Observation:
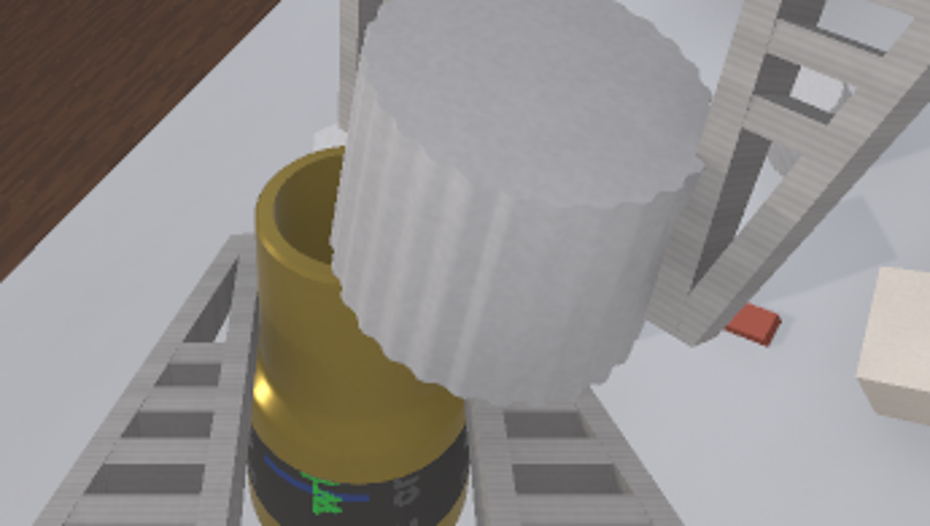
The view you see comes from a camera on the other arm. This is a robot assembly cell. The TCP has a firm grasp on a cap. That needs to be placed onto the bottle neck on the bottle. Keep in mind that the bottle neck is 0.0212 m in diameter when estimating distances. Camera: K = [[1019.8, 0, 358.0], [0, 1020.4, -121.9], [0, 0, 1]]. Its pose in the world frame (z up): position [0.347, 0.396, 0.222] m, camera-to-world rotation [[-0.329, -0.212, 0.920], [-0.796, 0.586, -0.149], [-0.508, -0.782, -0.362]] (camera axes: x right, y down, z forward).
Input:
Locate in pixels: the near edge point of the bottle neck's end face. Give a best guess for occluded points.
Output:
(350, 279)

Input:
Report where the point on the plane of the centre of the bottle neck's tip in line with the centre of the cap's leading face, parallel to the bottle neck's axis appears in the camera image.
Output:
(482, 318)

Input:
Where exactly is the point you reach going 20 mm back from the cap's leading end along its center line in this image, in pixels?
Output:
(535, 79)

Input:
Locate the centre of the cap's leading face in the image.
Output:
(486, 258)

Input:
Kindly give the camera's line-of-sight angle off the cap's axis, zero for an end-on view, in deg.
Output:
43 degrees

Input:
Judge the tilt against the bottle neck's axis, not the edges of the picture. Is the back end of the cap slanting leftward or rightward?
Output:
It slants rightward.

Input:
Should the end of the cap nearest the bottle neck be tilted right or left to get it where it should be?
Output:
right

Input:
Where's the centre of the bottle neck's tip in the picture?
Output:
(358, 206)

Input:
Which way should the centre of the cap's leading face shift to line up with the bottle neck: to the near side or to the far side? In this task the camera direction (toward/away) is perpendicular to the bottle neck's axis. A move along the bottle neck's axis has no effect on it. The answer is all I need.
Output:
far side

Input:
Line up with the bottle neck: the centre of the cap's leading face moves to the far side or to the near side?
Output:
far side

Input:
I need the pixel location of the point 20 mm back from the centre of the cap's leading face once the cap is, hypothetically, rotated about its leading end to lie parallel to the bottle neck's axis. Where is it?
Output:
(498, 58)

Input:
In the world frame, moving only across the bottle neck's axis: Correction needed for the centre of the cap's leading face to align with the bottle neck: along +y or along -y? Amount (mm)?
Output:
+y, 3.5 mm

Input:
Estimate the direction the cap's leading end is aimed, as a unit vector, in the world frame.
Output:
[0.30, 0.54, -0.79]

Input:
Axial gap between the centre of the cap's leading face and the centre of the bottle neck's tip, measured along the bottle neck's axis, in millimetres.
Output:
6.6 mm

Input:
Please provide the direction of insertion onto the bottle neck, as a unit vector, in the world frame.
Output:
[0.15, 0.49, -0.86]

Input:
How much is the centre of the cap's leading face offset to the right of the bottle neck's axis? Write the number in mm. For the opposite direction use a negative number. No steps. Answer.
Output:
12.0

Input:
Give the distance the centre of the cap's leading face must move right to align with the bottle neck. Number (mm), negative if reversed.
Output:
-12.0

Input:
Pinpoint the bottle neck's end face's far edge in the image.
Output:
(365, 145)

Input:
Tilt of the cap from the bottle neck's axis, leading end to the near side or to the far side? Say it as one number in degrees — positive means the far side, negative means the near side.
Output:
7

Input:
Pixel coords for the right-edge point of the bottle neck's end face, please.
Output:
(458, 211)

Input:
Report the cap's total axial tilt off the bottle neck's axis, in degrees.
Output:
10 degrees
